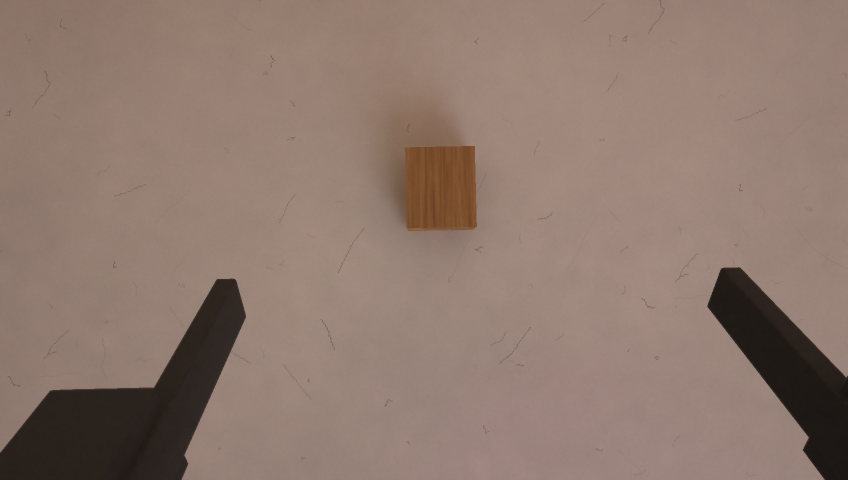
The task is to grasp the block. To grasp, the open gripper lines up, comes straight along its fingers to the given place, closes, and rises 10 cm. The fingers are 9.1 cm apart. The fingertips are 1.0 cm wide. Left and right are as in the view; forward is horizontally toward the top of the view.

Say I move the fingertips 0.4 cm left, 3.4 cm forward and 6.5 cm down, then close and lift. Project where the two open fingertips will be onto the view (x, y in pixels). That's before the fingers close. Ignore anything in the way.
(305, 180) and (581, 174)

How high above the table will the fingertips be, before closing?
1.2 cm

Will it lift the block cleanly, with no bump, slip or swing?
Yes.
